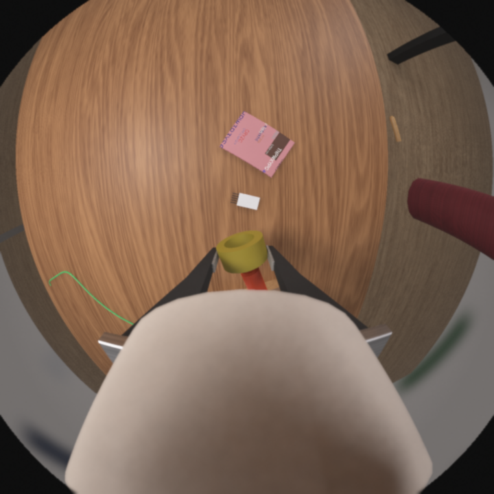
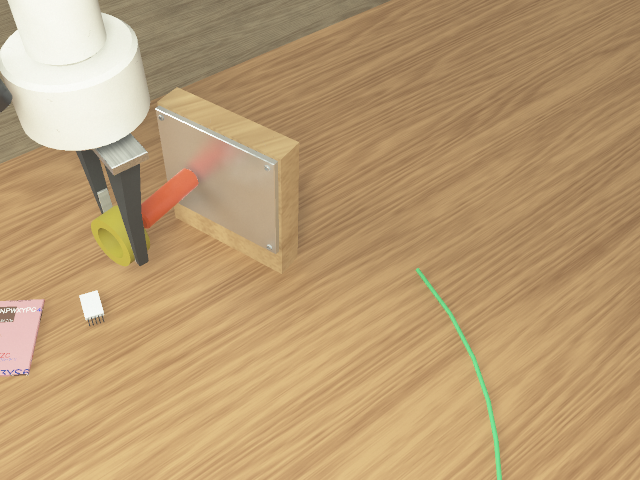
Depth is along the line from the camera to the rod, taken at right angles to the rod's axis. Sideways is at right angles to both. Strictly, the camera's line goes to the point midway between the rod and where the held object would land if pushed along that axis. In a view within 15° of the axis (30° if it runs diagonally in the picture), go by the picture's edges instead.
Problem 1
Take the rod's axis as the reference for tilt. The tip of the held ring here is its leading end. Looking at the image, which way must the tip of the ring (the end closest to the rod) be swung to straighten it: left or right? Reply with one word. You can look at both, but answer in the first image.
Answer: right

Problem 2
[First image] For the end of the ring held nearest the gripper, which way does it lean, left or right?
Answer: right

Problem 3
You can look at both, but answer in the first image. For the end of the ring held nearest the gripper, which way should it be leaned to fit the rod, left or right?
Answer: left

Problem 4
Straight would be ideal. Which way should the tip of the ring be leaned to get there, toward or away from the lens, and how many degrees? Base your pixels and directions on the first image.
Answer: Toward the lens, 2°

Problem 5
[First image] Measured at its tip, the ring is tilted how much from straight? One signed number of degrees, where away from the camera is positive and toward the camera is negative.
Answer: +2°

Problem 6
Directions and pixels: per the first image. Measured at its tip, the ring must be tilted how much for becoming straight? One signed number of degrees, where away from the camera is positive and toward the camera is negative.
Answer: -2°
